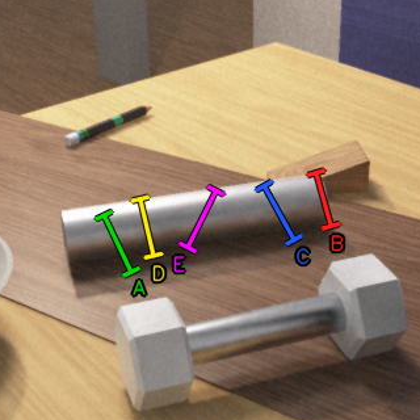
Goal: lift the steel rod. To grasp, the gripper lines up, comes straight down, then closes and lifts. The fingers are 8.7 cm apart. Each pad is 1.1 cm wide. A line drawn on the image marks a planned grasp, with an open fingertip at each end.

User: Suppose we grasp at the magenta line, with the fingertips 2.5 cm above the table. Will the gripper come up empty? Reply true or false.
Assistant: true
